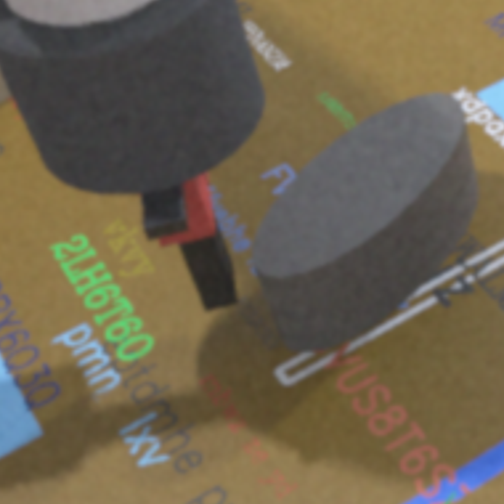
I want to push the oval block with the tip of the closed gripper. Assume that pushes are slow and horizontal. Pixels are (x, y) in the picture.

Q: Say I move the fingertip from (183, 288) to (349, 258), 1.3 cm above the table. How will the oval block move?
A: It slides, and turns counterclockwise by about 20° (seen from above).
